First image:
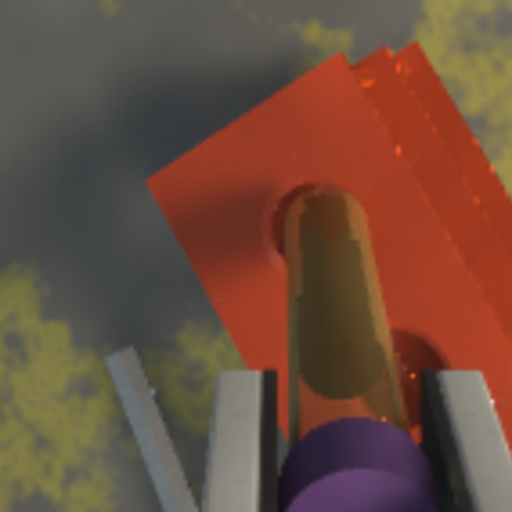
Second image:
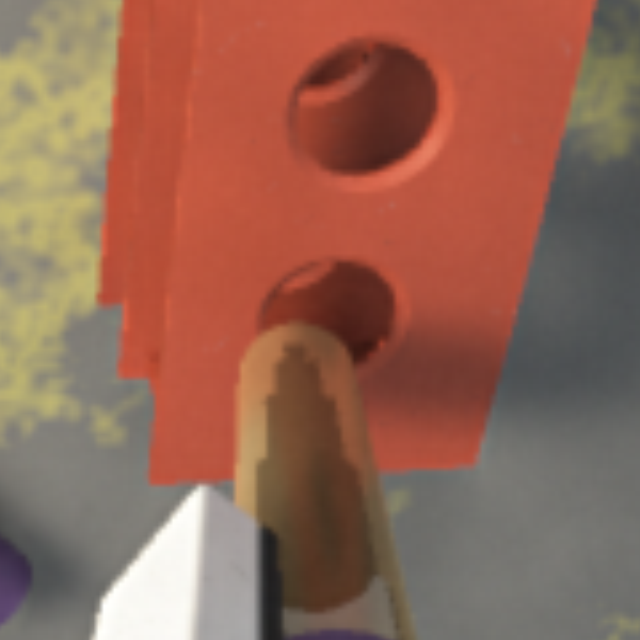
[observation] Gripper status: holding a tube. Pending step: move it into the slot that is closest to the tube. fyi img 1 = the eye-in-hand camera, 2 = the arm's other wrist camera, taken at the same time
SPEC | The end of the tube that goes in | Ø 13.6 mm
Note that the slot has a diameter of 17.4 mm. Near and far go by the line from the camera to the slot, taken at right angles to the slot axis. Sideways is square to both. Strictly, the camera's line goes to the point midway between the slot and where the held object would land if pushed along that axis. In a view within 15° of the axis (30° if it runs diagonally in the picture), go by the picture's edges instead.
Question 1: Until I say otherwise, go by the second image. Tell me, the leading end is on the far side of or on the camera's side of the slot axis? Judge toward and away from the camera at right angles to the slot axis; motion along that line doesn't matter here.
camera's side
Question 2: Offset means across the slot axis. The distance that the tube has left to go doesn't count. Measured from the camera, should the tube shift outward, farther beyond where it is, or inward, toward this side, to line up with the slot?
Outward
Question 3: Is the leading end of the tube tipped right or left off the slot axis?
right
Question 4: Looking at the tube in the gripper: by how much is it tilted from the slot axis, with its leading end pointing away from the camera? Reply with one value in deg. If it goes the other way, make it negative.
25
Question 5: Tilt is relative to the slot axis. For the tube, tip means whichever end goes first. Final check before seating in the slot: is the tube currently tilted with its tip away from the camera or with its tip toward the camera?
It is tilted with its tip 25° away from the camera.
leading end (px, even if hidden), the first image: [325, 224]
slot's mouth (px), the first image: [314, 232]
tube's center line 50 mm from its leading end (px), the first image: [339, 346]
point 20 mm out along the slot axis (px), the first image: [268, 254]
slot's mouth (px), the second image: [332, 325]
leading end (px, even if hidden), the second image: [296, 377]
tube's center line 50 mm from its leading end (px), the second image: [312, 534]
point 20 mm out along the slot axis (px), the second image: [380, 422]
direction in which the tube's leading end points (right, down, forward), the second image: [-0.01, -0.37, 0.93]
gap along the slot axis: 11.0 mm
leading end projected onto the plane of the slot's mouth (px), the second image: [273, 325]
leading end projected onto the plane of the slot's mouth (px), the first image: [348, 213]
